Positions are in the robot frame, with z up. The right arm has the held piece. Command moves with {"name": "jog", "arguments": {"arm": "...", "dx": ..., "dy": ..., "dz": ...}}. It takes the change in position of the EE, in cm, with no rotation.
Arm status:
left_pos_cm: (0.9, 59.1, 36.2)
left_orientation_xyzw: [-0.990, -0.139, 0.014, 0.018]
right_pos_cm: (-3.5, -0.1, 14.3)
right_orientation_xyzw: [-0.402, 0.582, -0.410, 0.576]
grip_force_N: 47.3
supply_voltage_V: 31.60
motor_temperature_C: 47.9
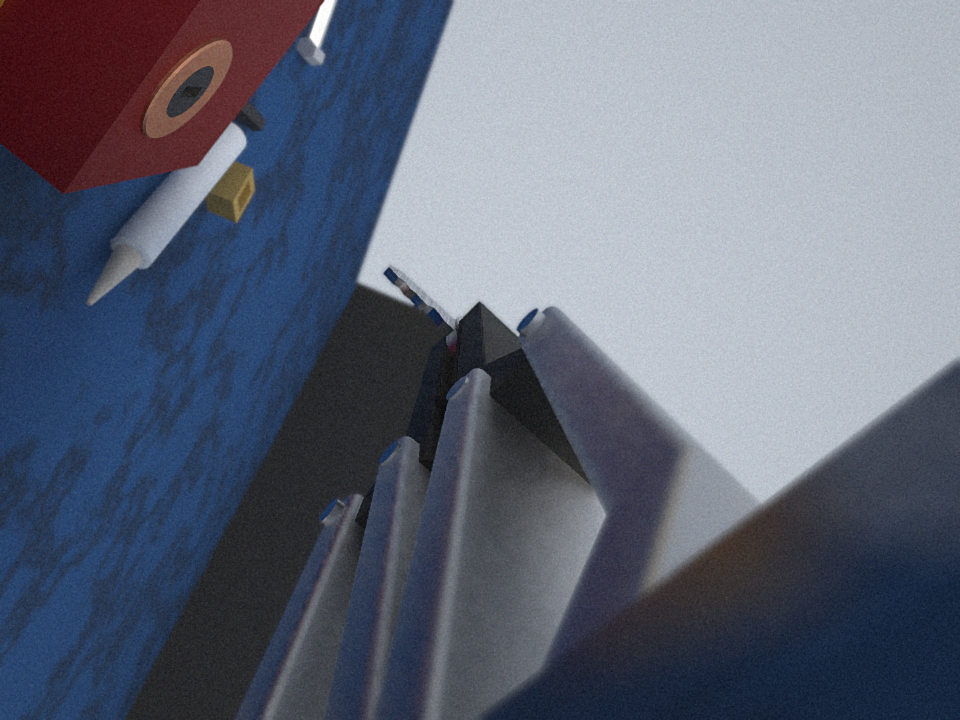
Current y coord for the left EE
59.1

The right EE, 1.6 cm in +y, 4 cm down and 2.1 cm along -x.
{"name": "jog", "arguments": {"arm": "right", "dx": -2.1, "dy": 1.6, "dz": -4.0}}
